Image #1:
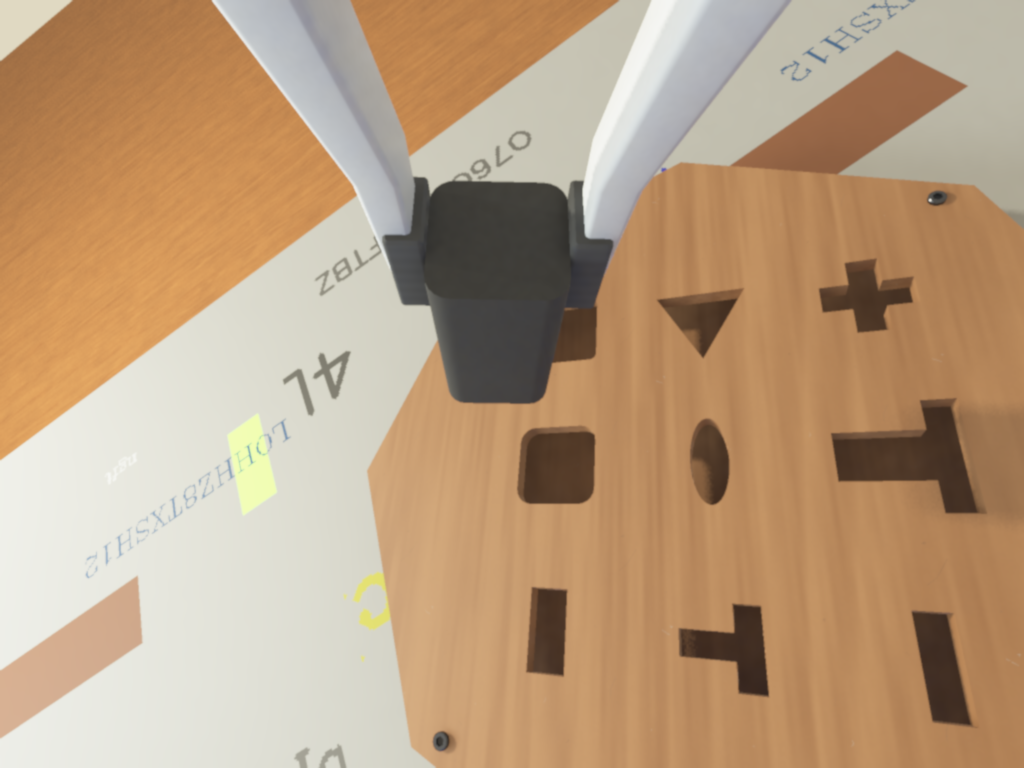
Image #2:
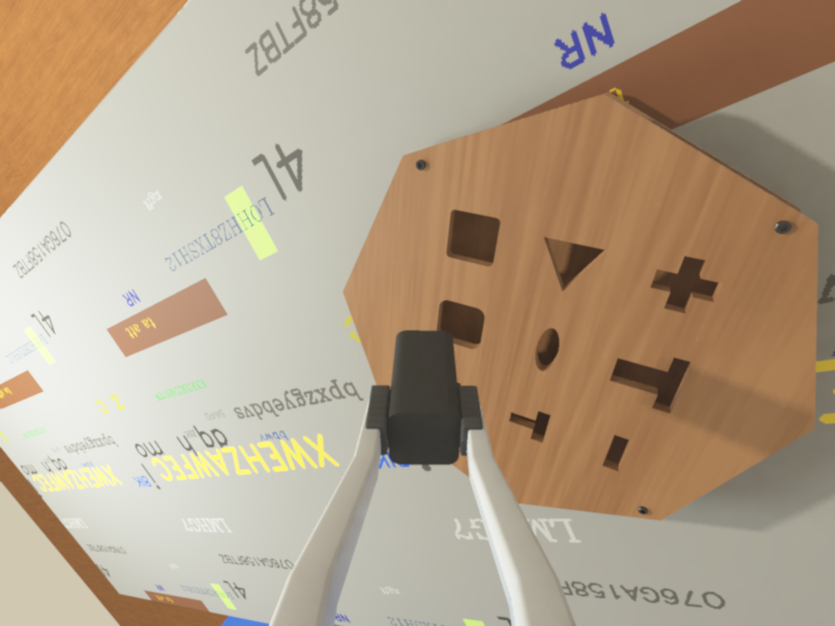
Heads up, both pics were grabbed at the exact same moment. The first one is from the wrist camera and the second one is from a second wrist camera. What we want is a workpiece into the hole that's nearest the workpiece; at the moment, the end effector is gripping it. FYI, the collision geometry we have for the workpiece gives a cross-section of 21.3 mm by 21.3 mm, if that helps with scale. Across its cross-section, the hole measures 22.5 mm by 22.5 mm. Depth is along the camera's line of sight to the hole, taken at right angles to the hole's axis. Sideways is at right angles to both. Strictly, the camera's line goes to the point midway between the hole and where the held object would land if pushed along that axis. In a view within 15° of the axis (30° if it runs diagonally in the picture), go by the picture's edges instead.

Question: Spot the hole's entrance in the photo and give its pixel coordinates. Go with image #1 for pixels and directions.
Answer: [555, 464]
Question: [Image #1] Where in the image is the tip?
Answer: [498, 358]
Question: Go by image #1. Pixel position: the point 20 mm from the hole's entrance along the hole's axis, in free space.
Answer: [531, 442]
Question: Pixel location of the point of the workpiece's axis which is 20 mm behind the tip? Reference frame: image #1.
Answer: [498, 313]
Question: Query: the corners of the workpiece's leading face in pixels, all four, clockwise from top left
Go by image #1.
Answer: [452, 315], [545, 316], [546, 404], [447, 402]
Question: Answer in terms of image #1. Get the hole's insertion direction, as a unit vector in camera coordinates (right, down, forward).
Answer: [0.37, 0.40, 0.84]
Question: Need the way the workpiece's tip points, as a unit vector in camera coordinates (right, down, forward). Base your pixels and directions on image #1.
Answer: [-0.02, 0.38, 0.93]
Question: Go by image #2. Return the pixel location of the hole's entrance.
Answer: [459, 324]
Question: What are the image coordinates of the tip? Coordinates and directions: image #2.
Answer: [424, 354]
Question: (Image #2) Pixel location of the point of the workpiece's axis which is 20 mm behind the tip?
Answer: [424, 388]
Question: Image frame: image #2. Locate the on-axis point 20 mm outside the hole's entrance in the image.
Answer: [444, 345]
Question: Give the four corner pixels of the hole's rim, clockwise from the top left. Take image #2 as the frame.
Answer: [440, 297], [486, 310], [479, 351], [435, 338]
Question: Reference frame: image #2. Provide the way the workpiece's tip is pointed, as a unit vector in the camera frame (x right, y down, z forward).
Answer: [0.02, -0.51, 0.86]
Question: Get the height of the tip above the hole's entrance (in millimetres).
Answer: 46
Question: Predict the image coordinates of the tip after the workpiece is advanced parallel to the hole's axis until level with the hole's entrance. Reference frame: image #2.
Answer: [463, 304]
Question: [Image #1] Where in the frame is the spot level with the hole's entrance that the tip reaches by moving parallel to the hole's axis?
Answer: [559, 427]
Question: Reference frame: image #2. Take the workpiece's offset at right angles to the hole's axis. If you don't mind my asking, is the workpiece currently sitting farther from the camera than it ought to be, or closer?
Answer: closer
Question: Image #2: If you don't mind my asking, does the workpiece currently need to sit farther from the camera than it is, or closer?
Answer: farther
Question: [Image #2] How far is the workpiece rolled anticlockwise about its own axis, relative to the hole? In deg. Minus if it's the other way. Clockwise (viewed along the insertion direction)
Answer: 4
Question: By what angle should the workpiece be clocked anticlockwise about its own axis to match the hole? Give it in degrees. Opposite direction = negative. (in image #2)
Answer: -4
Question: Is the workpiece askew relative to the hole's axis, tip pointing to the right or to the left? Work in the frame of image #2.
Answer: Left
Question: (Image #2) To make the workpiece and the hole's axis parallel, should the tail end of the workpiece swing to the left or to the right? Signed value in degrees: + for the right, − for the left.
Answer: -22
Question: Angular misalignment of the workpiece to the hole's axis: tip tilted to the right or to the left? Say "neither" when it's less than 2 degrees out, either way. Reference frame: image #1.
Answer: Left
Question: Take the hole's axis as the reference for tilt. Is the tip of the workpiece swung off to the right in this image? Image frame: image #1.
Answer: No.
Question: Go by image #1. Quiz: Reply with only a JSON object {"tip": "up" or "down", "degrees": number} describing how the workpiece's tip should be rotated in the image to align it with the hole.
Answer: {"tip": "down", "degrees": 3}
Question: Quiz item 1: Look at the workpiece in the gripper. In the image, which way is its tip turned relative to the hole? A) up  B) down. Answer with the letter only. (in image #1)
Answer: A
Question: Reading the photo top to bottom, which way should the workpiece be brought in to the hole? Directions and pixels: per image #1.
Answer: Toward the bottom
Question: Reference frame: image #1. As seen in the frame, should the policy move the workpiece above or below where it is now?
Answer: Below
